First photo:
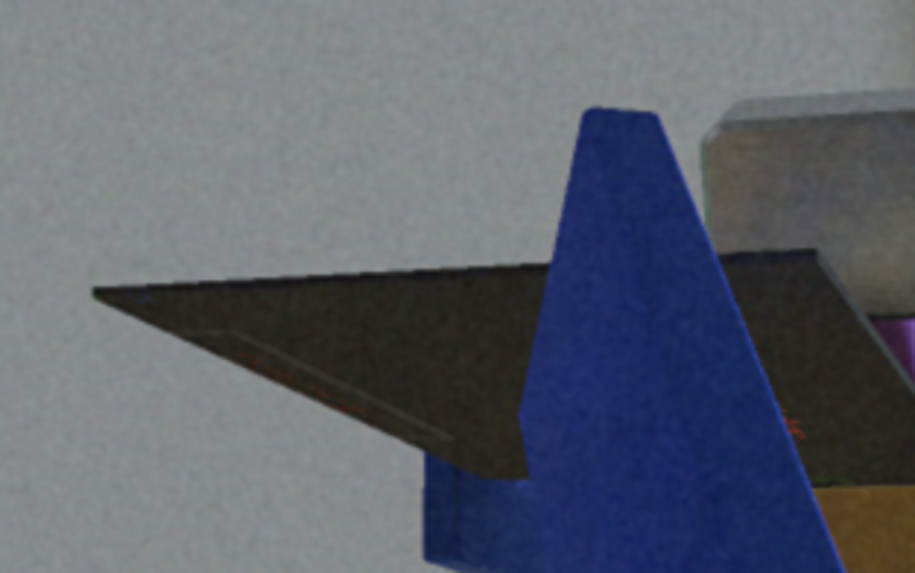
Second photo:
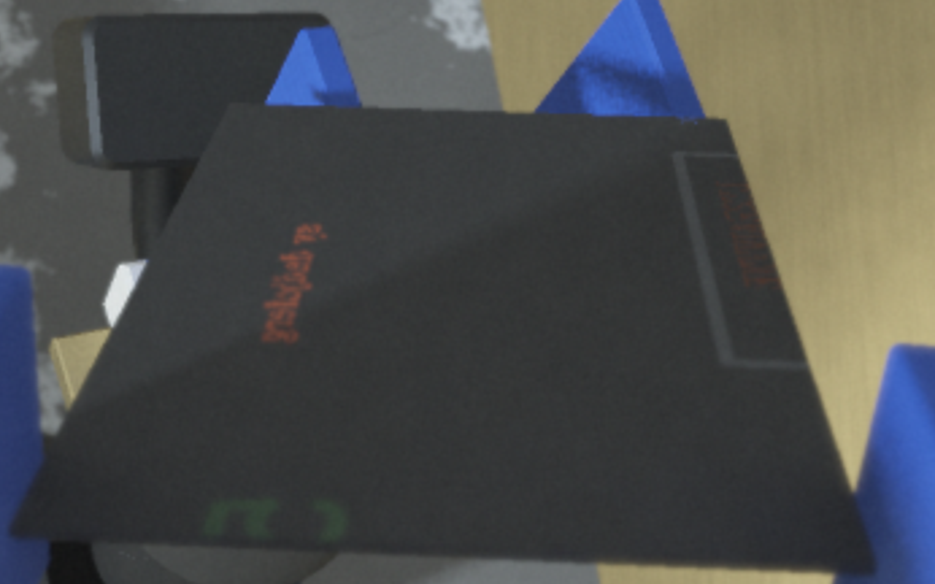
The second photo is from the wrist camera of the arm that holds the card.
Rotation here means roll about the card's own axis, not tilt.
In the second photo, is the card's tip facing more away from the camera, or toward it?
away
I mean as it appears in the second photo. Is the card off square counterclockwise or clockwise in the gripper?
counterclockwise
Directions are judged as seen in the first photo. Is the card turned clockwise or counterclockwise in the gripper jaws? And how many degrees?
3° clockwise
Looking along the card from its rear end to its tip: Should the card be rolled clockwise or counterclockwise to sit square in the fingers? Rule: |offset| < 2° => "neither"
clockwise
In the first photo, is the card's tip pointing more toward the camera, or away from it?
toward
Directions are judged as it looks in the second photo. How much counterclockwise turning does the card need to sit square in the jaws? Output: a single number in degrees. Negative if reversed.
-3
